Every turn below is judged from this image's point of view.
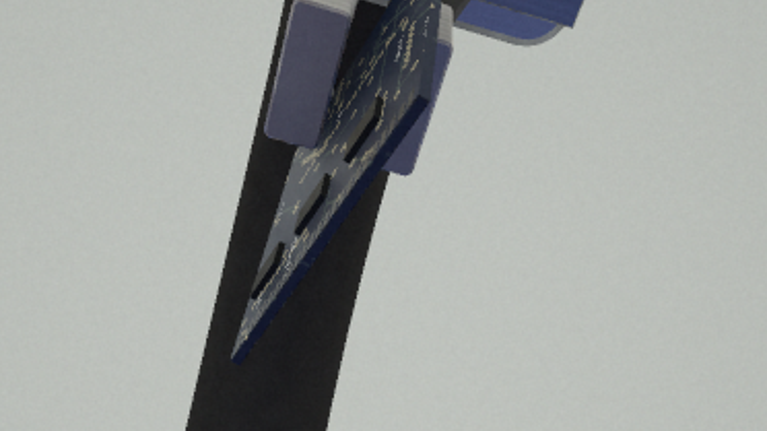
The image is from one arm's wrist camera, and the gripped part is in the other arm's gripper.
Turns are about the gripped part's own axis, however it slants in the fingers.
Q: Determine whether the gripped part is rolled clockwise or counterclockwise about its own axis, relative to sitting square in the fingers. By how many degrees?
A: 16° clockwise
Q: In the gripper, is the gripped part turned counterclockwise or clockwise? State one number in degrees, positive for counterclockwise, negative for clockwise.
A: -16
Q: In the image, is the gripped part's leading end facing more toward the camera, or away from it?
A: toward
